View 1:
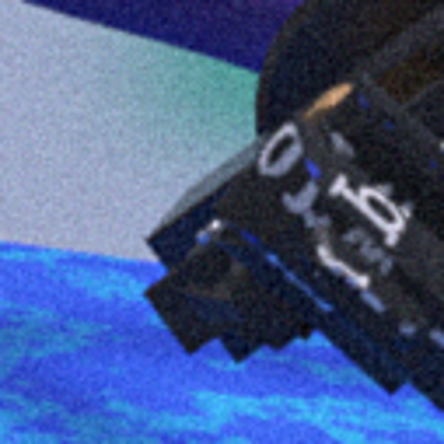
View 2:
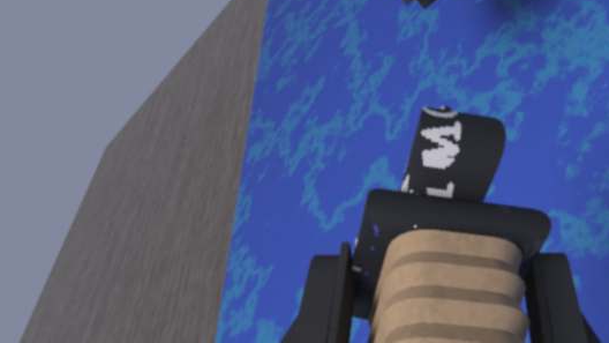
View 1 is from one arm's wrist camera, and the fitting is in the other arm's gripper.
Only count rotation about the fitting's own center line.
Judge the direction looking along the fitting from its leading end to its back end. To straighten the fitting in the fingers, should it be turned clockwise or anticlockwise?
Clockwise

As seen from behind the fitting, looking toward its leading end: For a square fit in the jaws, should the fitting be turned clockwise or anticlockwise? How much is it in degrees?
12° anticlockwise

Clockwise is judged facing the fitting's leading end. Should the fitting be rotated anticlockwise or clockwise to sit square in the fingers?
Clockwise

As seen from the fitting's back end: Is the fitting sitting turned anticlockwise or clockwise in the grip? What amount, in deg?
12° clockwise
